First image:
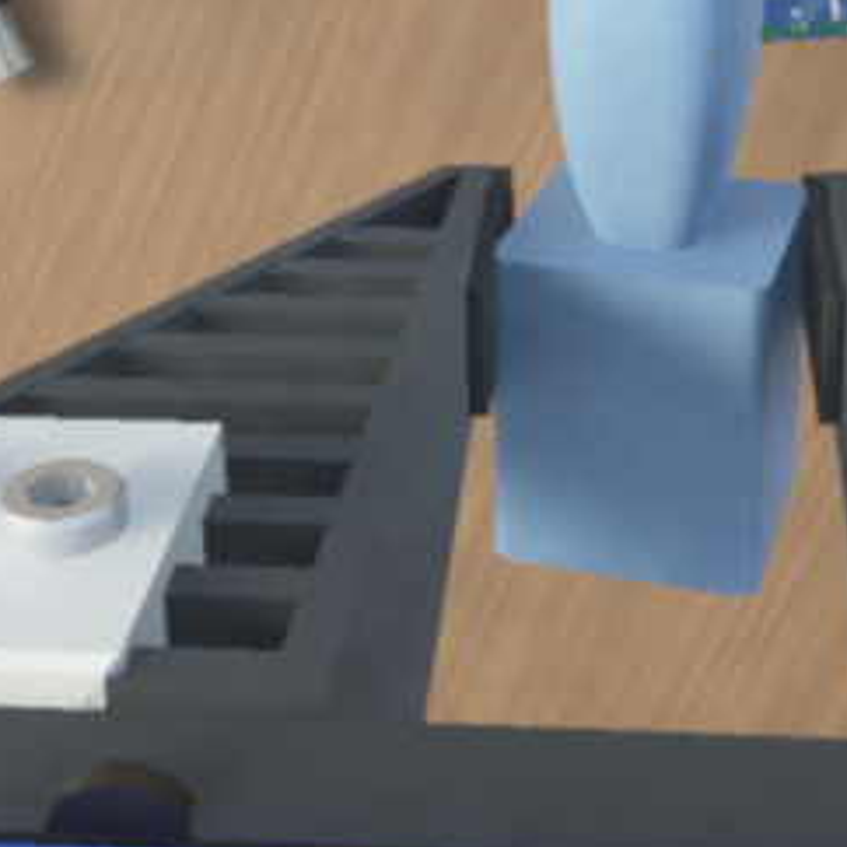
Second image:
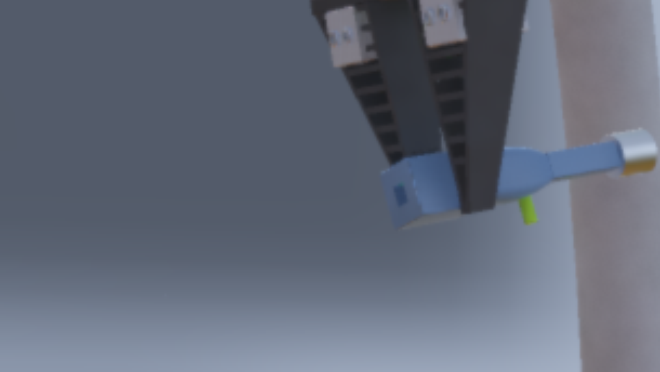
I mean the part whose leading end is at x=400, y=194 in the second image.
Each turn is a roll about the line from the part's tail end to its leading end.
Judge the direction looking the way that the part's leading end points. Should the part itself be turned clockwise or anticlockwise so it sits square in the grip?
anticlockwise

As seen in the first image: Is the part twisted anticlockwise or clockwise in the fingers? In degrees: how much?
13° clockwise

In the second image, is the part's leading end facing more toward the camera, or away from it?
toward

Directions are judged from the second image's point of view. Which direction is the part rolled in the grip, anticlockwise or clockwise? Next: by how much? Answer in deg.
13° anticlockwise
